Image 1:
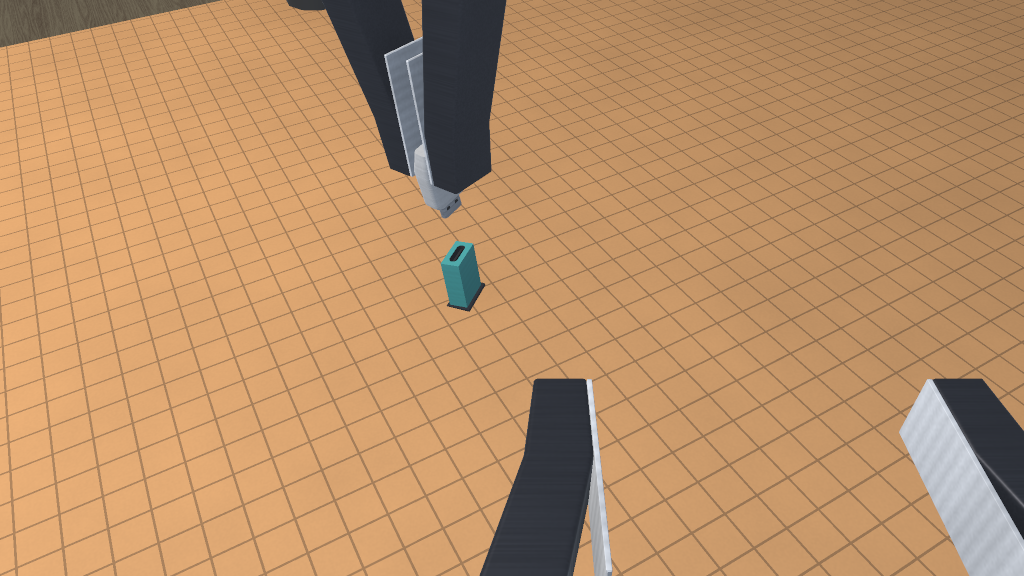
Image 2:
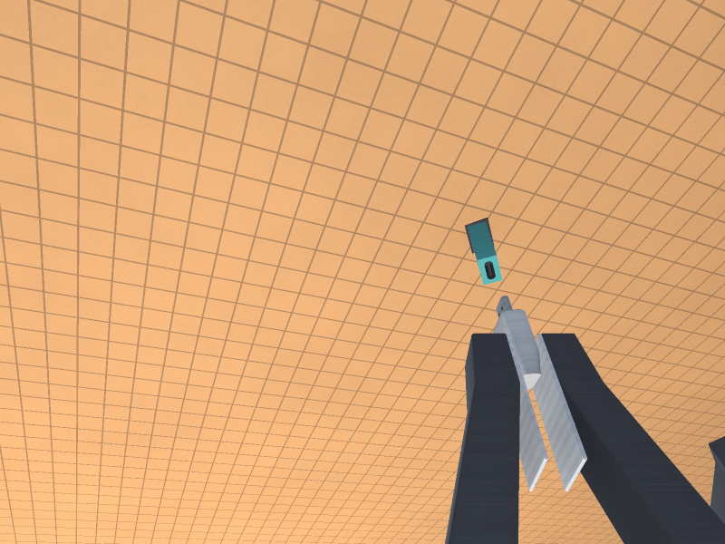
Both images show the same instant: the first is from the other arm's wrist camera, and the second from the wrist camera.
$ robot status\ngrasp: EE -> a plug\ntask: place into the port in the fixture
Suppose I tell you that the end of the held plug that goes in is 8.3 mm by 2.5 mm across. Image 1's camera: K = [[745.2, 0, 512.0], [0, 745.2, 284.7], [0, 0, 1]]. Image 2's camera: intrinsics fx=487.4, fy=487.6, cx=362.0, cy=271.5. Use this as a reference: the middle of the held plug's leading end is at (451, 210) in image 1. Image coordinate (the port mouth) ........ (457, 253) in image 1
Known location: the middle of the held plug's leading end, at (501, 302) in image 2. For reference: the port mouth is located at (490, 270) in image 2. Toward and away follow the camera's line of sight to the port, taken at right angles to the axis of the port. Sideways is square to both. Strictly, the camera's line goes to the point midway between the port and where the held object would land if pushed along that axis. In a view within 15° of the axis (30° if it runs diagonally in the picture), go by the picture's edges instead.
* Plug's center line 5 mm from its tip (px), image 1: (448, 199)
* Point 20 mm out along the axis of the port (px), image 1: (446, 203)
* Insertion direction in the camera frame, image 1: [0.12, 0.75, 0.65]
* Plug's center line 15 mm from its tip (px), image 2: (515, 345)
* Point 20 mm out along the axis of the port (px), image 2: (503, 314)
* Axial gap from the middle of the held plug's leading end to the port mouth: 16.4 mm
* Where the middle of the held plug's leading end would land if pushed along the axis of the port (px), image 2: (490, 267)
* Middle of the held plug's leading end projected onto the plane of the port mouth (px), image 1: (460, 251)
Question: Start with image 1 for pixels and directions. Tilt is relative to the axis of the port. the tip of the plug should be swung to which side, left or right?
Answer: left
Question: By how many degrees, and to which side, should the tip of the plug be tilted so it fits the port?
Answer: 4° to the left
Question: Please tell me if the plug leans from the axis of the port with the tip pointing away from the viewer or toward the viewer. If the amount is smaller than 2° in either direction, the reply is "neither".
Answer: Away
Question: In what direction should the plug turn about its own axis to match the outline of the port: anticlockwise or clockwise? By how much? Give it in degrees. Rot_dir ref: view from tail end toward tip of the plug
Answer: 20° anticlockwise
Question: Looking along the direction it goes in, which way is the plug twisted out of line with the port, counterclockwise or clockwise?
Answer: It's twisted 20° clockwise out of line.
